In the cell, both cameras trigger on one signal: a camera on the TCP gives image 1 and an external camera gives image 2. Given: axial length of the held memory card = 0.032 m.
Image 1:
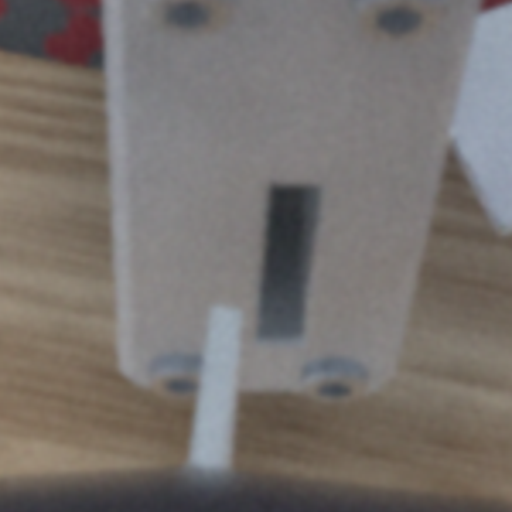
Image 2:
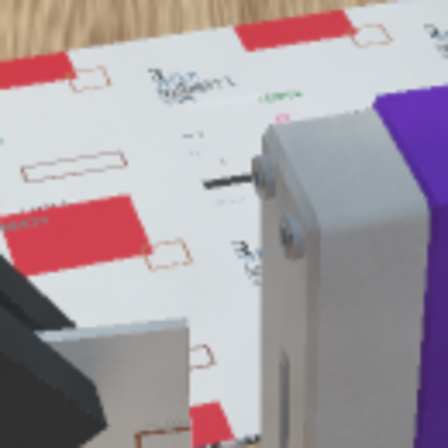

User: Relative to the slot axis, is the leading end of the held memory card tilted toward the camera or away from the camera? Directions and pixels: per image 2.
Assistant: Toward
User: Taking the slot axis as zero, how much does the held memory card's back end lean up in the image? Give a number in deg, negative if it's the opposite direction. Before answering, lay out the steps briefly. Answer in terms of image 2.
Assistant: Leading end at (189, 389)
10 mm back along its center line: (115, 397)
If it were straight, that would be at (117, 402)
The difference has a component of 5.5 px up in the image
At about 7.38 px/mm, that's 5.5 / 7.38 = 0.7 mm
Its back end leans asin(0.7 / 10) = 4° that way, so its leading end points down in the image
Answer: 4
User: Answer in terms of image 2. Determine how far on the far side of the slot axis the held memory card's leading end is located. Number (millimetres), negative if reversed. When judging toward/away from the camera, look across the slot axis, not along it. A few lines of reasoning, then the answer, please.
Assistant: Image 2: leading end at (189, 389), slot at (283, 424)
Image 1: leading end at (222, 381), slot at (286, 270)
Let g be the gap along the axis, d the offset away from image 2's camera, and s the offset downward in image 2
s ≈ -7.0 mm
In image 2 it looks 11.9 mm out along the axis: 0.98 g + 0.21 d = 11.9
In image 1 it looks -4.7 mm across the axis (right is positive): -0.76 d + 0.65 s = -4.7
Solving: g = 12.1 mm, d = 0.2 mm
Answer: 0.2
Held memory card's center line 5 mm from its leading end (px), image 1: (214, 442)
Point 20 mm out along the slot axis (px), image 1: (284, 506)
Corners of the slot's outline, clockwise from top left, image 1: (269, 185), (323, 187), (302, 344), (255, 343)
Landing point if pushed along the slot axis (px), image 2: (274, 374)
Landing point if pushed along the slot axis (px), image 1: (225, 237)
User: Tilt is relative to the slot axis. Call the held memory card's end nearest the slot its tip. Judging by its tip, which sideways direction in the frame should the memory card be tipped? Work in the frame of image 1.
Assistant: Left
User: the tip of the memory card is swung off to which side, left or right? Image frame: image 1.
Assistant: right
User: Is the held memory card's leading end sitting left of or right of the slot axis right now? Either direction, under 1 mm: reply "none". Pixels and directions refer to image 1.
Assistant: Left
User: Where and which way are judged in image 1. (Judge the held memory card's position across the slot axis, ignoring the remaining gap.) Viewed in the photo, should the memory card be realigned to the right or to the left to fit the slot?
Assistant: Right
